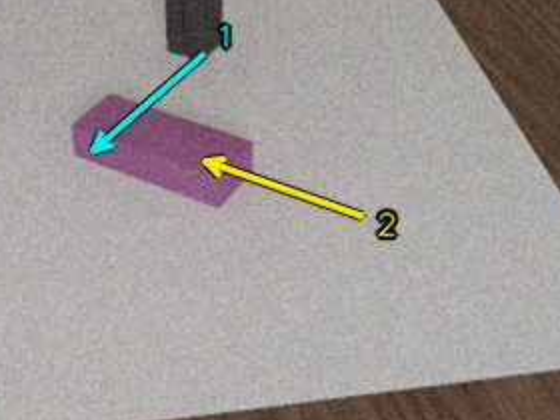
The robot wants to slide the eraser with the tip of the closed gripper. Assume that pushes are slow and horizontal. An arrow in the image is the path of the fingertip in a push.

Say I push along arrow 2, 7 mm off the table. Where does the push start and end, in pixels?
From (361, 215) to (205, 161)

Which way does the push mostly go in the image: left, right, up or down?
left

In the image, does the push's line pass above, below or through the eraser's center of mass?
Through it

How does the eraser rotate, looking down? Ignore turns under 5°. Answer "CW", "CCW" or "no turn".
no turn
